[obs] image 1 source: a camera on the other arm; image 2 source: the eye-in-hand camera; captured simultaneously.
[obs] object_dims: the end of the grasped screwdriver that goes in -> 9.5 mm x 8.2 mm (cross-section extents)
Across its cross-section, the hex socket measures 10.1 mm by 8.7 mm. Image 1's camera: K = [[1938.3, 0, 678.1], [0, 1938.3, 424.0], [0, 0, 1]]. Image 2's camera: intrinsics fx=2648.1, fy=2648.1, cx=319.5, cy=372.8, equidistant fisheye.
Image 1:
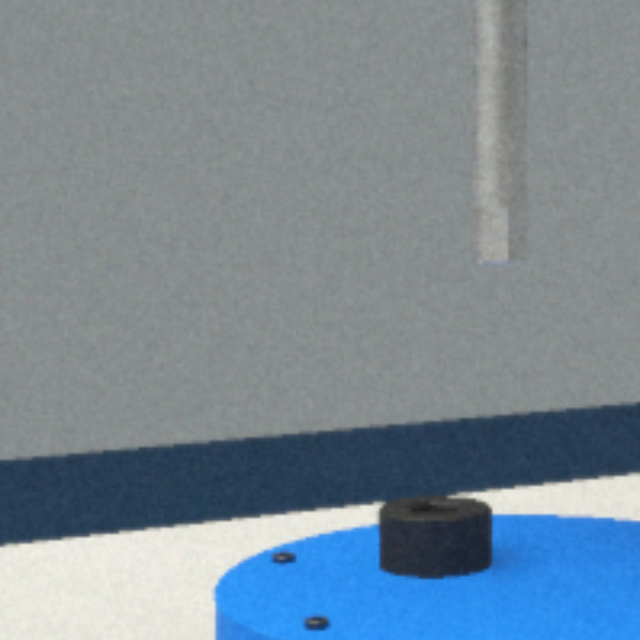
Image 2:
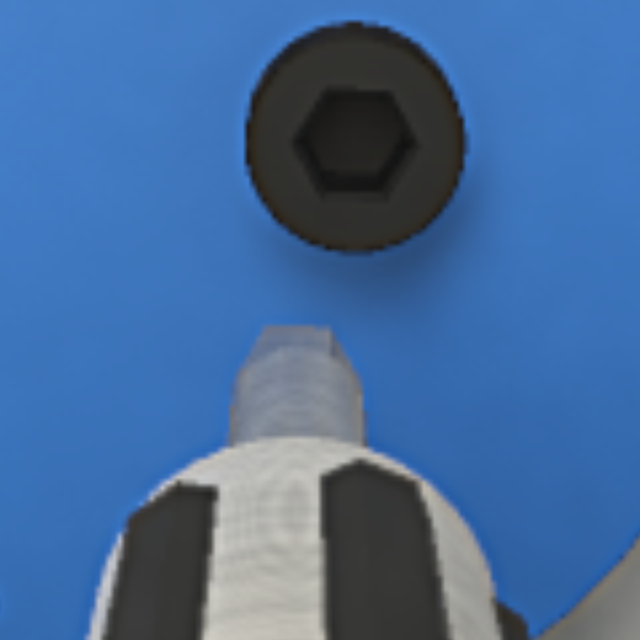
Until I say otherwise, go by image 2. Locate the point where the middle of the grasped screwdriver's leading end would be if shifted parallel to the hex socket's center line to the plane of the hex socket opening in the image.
(297, 263)

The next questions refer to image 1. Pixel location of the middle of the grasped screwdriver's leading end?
(500, 263)

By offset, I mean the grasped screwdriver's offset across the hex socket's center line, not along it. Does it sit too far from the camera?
No.

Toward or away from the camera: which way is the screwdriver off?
Toward the camera

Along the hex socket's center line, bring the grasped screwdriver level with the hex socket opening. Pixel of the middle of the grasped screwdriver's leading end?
(501, 509)

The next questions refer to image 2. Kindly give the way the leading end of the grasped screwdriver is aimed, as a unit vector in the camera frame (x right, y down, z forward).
[-0.01, -0.24, 0.97]

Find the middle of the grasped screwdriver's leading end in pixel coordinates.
(297, 378)

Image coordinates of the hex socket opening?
(355, 145)

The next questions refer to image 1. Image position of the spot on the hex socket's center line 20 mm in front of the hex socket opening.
(433, 395)

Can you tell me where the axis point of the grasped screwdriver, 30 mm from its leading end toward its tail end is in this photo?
(499, 87)

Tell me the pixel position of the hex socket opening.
(435, 506)

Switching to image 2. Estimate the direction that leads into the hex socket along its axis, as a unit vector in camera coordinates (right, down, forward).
[-0.01, -0.24, 0.97]
